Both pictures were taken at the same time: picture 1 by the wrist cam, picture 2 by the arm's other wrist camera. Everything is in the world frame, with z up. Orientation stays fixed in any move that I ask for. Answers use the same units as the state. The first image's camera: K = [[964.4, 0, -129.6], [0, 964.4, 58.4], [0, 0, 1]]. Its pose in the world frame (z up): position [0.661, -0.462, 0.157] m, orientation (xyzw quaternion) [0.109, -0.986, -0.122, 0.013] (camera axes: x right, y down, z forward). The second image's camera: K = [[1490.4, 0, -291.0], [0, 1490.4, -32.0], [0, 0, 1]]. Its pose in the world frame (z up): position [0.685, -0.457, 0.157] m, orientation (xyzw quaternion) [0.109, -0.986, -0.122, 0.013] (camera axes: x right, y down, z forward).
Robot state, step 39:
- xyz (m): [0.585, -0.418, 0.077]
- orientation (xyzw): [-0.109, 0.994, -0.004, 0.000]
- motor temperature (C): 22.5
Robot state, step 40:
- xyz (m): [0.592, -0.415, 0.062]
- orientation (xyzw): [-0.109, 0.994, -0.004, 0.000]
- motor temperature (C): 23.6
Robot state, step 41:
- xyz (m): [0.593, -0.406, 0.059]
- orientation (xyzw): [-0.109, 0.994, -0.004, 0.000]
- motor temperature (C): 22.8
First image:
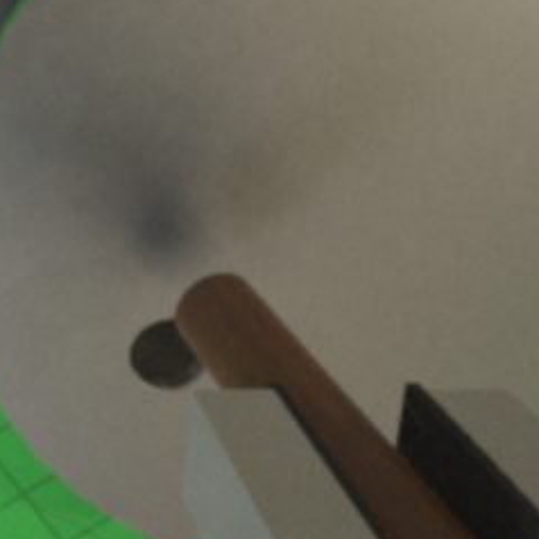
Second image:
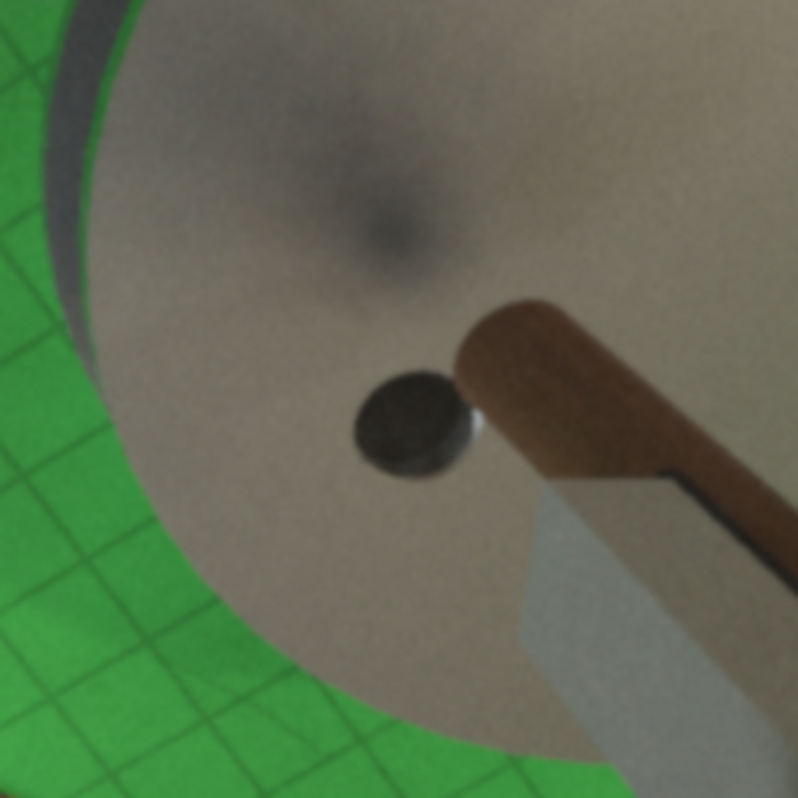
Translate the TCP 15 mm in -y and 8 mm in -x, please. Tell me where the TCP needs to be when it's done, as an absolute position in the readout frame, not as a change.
[0.585, -0.421, 0.059]

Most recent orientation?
[-0.109, 0.994, -0.004, 0.000]

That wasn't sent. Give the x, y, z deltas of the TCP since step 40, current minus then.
[0.001, 0.009, -0.003]
